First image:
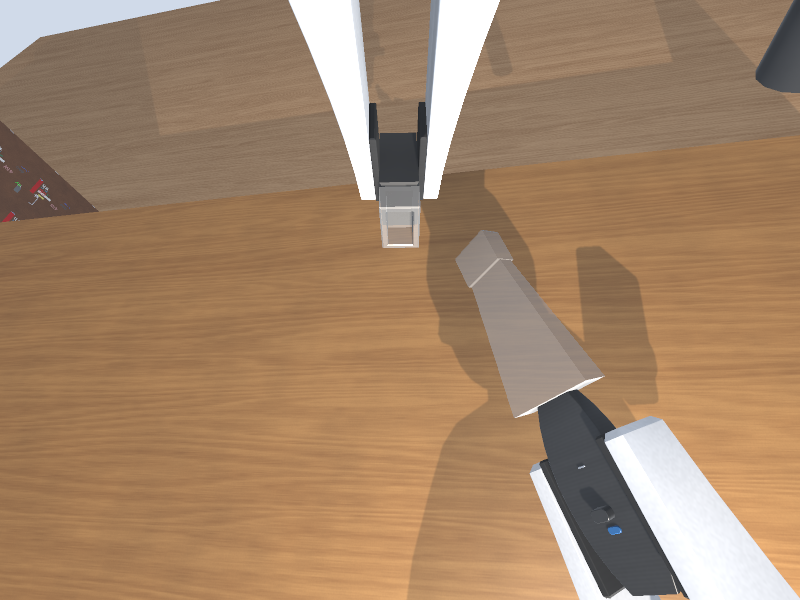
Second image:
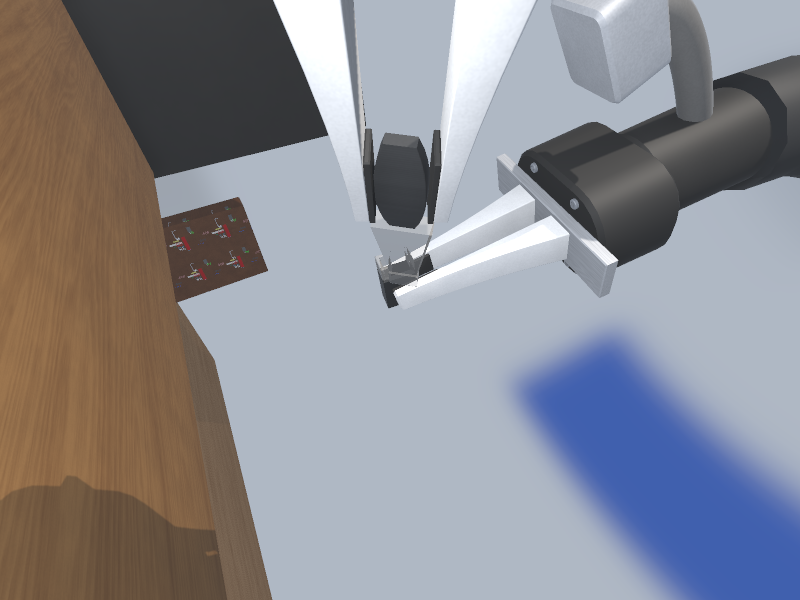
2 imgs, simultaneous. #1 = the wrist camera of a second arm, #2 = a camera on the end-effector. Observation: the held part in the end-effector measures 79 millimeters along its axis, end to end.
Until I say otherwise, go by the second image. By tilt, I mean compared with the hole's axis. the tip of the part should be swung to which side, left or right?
right

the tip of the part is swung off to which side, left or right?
left

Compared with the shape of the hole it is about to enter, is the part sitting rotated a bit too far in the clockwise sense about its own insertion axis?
Yes

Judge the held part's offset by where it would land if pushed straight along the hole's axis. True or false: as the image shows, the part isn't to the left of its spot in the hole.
True

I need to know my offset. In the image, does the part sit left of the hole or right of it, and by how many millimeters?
Right of it, 3.3 mm

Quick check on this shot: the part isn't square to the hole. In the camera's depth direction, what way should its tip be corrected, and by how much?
Toward the camera, 17.5°

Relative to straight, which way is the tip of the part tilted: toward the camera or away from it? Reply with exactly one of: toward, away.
away

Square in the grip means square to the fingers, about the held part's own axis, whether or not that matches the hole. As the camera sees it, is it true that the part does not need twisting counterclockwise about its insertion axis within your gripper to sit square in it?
No

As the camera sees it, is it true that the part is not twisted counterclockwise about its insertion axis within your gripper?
Yes

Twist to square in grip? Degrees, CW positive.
-9.4°

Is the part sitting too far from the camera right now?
No

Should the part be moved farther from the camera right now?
Yes
